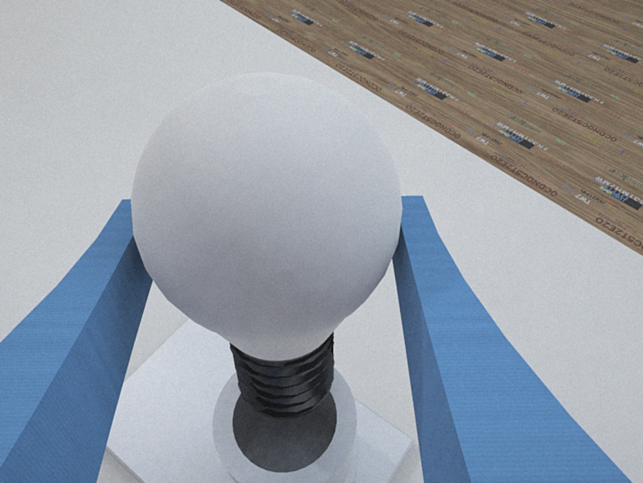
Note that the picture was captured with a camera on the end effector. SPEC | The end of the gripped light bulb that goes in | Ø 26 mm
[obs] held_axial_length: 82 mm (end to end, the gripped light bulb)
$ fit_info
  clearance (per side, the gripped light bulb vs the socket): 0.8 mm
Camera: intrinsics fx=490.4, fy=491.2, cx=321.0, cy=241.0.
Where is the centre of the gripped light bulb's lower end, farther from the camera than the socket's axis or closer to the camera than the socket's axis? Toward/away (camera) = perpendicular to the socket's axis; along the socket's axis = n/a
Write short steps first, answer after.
Lower end at (286, 377), socket at (284, 416)
Gap along the axis ≈ 3.5 mm
Pushed straight in, it lands at (287, 382)
Its miss has a component of 32.1 px farther from the camera
Scale that way ≈ 3.63 px/mm
Offset = 32.1 / 3.63 = 8.8 mm
Answer: Farther

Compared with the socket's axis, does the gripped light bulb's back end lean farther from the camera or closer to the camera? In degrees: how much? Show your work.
If it were straight, the gripped light bulb would be seen about 23° from end-on
It's seen about 34° from end-on
Its back end leans 34 - 23 = 11° farther from the camera, so its lower end points closer to the camera
Answer: 11 degrees farther

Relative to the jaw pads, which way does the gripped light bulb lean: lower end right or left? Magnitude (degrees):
0 degrees

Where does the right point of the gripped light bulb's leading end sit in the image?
(328, 369)

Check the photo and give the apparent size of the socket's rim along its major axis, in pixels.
108

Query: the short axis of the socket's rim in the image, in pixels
102

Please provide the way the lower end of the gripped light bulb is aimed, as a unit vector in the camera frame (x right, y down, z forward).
[0.01, 0.75, 0.66]

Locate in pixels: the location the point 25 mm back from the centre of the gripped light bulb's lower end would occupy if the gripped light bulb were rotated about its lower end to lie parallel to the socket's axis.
(279, 333)

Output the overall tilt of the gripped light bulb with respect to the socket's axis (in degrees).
11
